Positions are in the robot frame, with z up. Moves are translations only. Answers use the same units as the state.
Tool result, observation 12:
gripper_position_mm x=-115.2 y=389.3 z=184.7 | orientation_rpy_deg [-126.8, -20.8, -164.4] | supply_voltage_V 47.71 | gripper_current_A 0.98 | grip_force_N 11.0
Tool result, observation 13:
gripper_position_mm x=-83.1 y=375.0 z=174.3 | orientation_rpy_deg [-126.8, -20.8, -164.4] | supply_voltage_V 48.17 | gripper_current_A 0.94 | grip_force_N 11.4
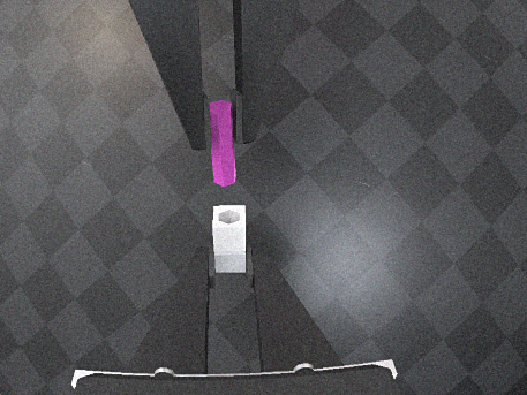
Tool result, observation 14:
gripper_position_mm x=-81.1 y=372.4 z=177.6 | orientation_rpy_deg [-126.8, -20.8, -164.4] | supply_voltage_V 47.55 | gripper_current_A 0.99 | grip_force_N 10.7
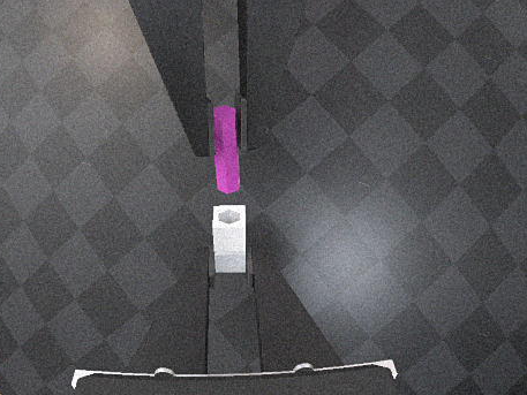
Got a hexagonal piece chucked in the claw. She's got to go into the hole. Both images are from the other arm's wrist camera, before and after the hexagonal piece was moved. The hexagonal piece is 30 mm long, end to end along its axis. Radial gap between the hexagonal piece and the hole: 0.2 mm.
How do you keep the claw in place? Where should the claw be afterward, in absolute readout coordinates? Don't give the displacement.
x=-81.1 y=372.4 z=177.6
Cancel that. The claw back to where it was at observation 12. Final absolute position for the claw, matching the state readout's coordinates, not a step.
x=-115.2 y=389.3 z=184.7
